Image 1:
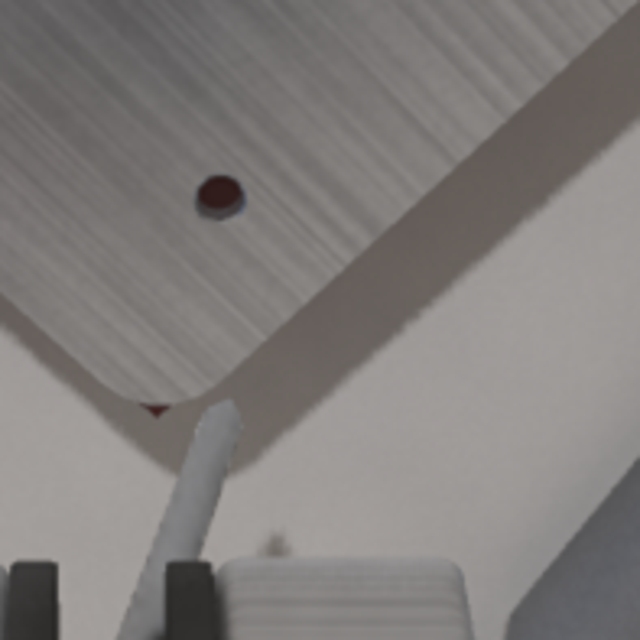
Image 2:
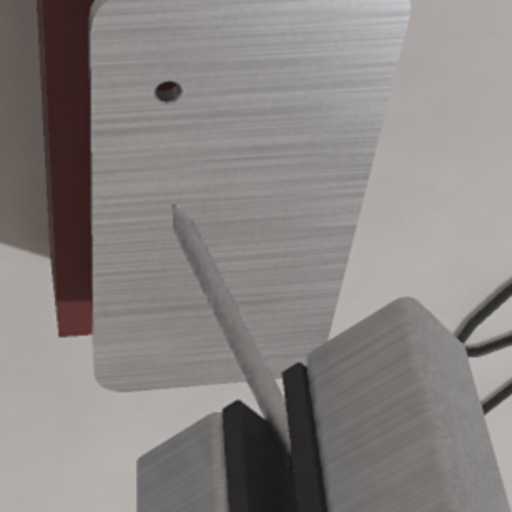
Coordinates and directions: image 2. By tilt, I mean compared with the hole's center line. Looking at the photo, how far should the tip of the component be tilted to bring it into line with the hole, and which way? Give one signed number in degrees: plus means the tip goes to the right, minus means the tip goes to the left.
11°
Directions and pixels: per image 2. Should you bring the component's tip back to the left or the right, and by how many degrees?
The right, 11°
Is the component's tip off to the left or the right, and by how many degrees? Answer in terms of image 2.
The left, 11°
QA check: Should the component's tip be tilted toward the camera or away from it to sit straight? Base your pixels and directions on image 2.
The tip should be tilted 2° toward the camera.
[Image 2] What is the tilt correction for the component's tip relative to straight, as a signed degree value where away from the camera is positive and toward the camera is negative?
-2°
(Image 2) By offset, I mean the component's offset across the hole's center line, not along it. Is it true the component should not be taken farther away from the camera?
No
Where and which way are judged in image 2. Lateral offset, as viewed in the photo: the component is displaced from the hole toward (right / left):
Left
